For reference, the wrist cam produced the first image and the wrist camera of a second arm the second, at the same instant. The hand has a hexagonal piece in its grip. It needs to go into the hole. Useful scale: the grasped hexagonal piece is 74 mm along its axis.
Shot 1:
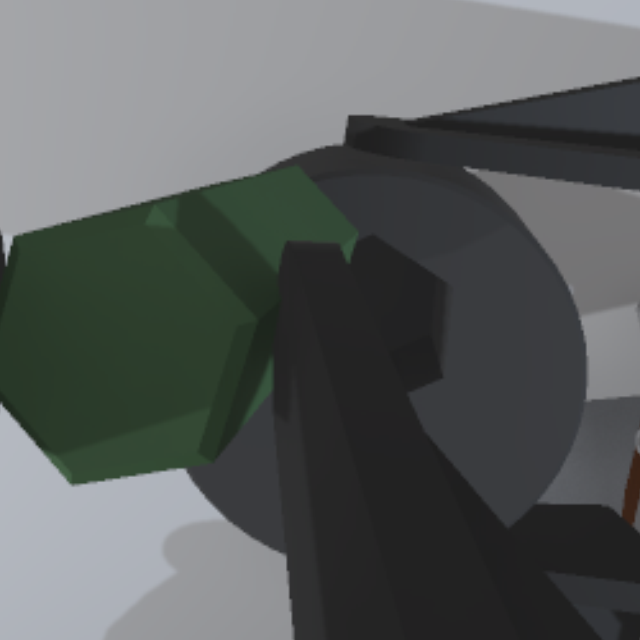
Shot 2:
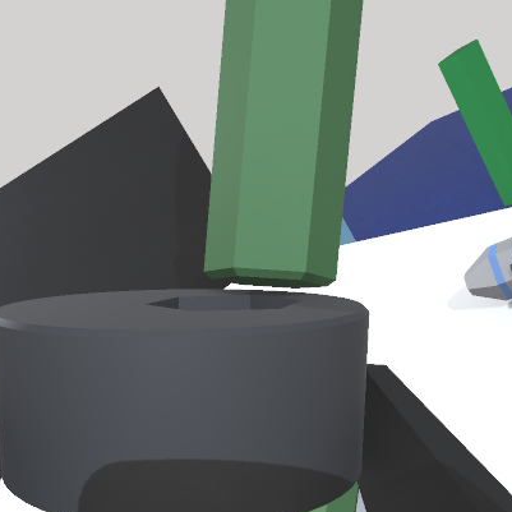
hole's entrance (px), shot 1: (364, 326)
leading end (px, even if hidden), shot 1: (272, 249)
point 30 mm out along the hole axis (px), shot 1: (374, 402)
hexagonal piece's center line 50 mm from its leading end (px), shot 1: (182, 305)
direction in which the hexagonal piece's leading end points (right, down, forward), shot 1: [0.27, -0.11, 0.96]
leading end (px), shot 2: (268, 282)
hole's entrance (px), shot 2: (224, 302)
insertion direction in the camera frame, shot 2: [0.02, 0.97, 0.22]
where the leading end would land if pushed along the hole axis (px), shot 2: (268, 293)
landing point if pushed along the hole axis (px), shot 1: (272, 246)
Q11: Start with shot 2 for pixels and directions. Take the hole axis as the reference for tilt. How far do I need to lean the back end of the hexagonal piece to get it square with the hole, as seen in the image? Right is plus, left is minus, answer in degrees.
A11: -4°
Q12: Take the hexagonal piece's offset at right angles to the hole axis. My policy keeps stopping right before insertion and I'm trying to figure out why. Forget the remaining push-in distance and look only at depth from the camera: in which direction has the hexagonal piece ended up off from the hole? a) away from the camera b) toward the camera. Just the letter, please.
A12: a
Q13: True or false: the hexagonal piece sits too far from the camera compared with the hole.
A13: True
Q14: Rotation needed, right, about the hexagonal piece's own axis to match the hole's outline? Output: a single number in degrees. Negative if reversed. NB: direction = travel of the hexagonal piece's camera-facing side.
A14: 13
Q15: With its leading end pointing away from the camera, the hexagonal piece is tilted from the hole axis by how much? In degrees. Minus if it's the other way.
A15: -9
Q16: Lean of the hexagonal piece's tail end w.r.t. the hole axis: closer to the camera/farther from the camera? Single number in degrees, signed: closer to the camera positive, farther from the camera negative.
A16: -9
